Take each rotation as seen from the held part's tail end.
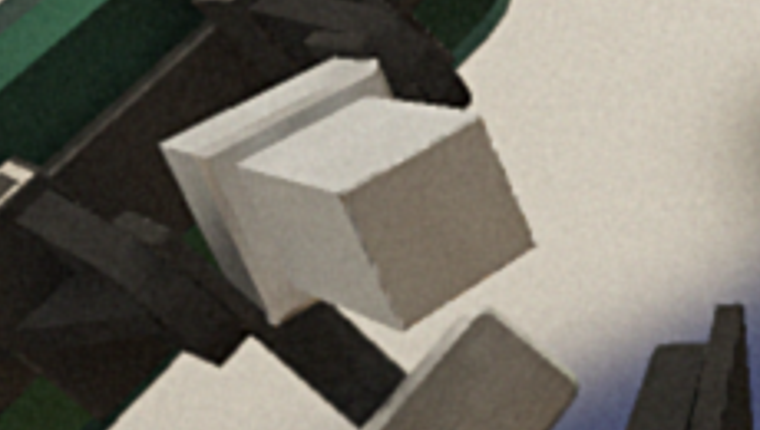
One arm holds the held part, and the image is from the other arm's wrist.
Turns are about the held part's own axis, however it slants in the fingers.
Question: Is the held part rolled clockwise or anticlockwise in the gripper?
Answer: anticlockwise
